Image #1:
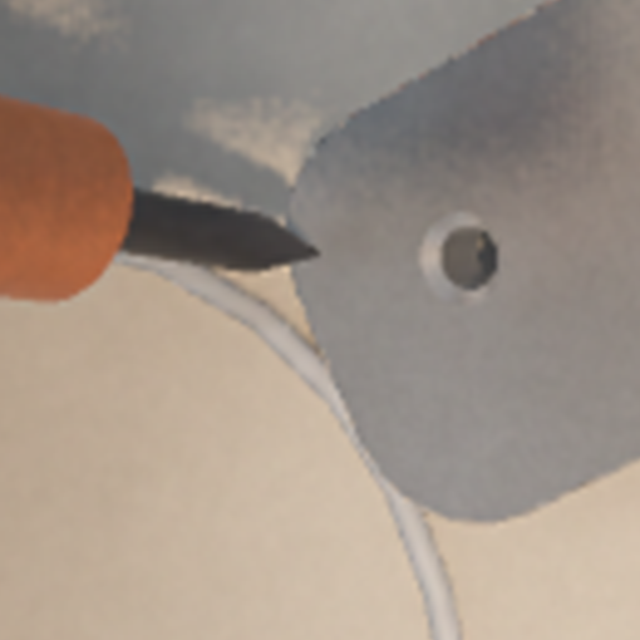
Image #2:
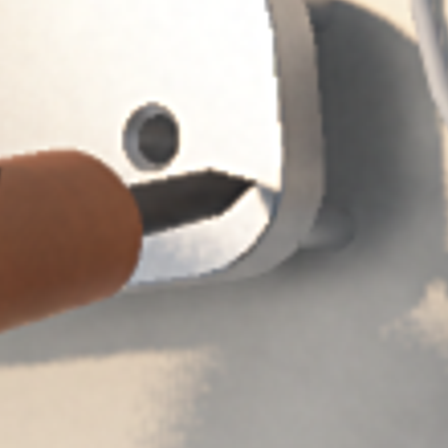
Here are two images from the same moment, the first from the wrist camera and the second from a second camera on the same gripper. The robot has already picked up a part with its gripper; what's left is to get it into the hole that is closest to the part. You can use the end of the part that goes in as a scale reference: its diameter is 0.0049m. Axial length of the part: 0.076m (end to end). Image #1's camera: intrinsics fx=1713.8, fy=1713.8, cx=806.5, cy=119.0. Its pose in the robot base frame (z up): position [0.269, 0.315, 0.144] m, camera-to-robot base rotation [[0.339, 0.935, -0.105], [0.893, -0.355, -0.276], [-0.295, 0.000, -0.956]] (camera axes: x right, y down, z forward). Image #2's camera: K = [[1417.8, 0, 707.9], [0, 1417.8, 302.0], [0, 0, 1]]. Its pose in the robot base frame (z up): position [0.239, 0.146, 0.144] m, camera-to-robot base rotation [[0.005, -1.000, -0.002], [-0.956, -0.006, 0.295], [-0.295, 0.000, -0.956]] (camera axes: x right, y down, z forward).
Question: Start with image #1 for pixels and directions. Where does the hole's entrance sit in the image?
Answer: (462, 258)

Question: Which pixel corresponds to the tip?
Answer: (315, 253)

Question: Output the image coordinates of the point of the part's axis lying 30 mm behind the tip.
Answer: (30, 202)

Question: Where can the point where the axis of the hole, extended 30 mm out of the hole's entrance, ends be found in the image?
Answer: (238, 294)

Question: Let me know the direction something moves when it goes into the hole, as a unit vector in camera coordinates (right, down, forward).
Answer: [0.29, 0.00, 0.96]

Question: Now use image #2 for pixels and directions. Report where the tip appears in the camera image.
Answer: (253, 182)

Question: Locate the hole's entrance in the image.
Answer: (151, 138)

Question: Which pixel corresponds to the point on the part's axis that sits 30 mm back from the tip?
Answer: (53, 231)

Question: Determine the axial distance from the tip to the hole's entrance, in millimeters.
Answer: 0.2 mm

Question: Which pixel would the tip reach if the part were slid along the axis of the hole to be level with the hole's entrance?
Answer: (254, 182)

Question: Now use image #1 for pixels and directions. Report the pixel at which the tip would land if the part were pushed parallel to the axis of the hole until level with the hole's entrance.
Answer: (317, 253)

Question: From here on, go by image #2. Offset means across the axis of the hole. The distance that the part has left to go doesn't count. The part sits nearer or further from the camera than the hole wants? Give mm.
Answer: Nearer, 13.3 mm.

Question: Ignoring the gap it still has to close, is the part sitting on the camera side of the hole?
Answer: Yes

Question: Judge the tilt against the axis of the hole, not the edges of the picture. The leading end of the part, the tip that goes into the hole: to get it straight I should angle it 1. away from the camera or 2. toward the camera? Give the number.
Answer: 2

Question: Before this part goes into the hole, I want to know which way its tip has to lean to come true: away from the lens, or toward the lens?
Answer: Toward the lens

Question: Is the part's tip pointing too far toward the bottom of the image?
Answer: No
